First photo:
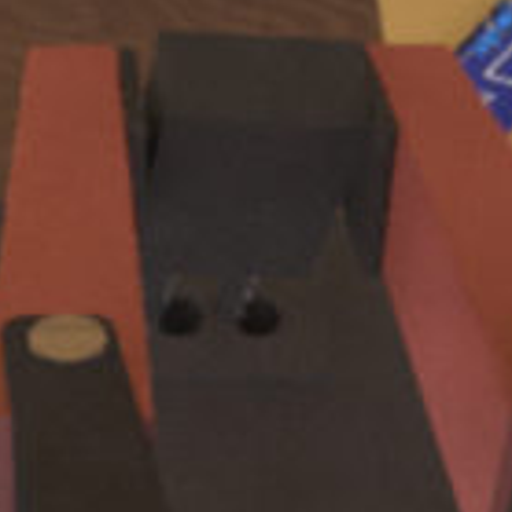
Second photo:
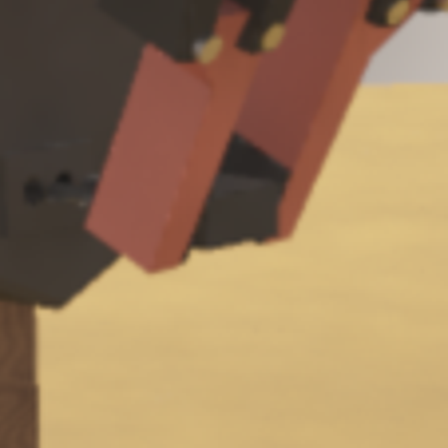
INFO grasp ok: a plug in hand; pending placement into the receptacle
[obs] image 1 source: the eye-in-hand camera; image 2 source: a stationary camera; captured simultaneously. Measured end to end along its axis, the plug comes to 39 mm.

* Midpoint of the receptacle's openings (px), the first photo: (219, 315)
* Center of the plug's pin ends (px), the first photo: (189, 305)
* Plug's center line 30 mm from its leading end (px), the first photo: (245, 139)
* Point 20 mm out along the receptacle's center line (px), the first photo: (238, 212)
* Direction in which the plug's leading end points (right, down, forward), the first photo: [-0.09, 0.58, 0.81]
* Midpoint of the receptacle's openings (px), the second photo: (50, 188)
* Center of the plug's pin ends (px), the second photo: (70, 188)
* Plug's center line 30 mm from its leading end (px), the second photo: (201, 210)
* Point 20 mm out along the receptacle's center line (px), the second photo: (143, 202)
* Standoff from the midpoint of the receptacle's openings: 2 mm
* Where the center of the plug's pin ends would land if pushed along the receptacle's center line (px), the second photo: (62, 186)
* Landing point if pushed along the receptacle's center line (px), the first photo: (187, 314)

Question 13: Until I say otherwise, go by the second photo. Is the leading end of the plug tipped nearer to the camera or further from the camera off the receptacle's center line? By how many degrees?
Further, 5.1 degrees

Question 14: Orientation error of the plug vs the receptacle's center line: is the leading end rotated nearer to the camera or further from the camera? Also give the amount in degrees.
Further, 5.1 degrees

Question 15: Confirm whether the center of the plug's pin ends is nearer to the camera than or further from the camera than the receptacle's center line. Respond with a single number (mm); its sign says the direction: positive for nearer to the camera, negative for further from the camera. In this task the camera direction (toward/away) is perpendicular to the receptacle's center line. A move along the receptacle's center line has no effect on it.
-3

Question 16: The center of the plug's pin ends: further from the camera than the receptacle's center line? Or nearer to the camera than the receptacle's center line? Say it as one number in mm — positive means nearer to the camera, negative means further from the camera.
-3

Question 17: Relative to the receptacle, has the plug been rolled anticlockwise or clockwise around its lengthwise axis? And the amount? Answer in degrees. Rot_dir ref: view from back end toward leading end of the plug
Anticlockwise, 0.9 degrees
